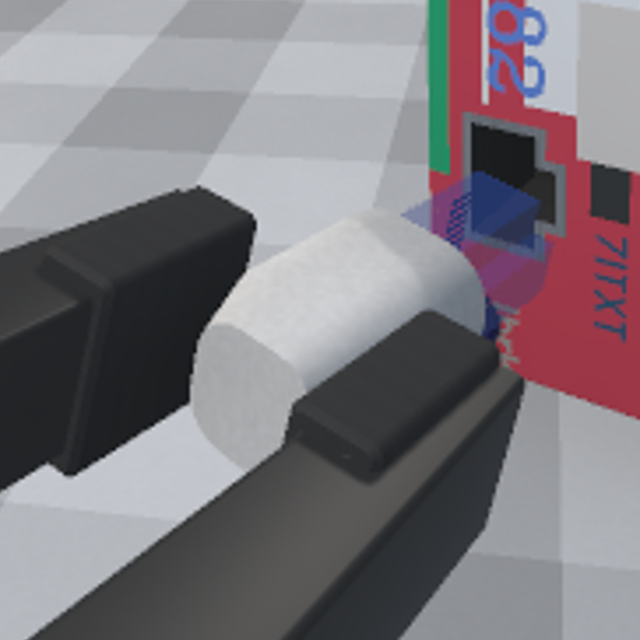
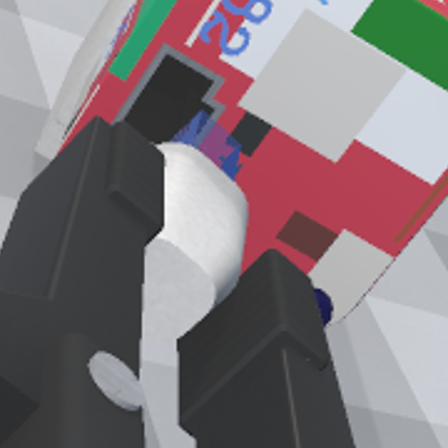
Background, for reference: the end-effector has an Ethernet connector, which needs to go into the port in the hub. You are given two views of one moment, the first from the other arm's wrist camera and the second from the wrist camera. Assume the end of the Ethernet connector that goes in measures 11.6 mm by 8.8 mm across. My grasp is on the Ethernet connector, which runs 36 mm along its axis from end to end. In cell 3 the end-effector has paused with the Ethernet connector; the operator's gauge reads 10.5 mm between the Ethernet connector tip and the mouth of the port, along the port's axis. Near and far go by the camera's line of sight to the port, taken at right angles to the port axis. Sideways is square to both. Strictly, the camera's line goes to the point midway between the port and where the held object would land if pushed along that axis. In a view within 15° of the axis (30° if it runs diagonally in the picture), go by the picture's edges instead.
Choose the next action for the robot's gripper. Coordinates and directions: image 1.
Tilt the Ethernet connector's tail end 5 degrees toward the bottom of the picture, pivoting on its tip. Twist it 11 degrees anticlockwise, as seen from its tail end. Move the Ethernet connector 3.4 mm toward the top of the picture and 3.2 mm further from the camera. Then guide it straight in.
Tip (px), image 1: (497, 239)
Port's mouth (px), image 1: (502, 185)
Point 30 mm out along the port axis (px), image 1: (339, 323)
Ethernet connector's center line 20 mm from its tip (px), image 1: (374, 321)
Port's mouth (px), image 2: (166, 102)
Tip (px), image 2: (190, 156)
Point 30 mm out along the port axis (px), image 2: (137, 217)
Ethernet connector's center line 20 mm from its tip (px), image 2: (172, 225)
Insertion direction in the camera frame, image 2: [0.11, -0.47, 0.88]
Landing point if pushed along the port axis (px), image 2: (197, 119)
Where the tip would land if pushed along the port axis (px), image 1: (545, 195)
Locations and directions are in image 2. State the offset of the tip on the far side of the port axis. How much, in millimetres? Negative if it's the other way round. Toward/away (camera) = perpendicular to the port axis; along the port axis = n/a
1.4
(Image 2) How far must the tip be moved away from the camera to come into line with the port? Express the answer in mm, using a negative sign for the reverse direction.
-1.4
